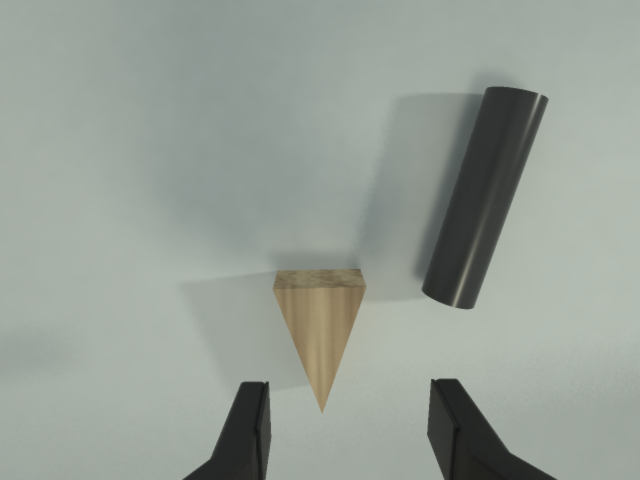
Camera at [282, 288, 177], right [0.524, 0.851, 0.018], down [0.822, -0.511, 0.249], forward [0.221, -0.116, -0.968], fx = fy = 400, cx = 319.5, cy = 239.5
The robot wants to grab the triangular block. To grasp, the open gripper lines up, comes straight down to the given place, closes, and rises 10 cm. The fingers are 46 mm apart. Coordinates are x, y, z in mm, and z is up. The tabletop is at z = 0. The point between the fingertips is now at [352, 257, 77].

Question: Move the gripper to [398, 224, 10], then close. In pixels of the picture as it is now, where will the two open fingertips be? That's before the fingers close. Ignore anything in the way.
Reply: [279, 418] and [374, 417]

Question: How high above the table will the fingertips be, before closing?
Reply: 10 mm

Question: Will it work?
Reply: No

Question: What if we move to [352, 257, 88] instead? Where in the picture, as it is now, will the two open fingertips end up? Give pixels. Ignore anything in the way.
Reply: [266, 435] and [439, 432]

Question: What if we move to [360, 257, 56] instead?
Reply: [288, 383] and [421, 381]

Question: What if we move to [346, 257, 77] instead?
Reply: [258, 394] and [418, 391]

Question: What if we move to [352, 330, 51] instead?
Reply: [462, 255] and [599, 253]
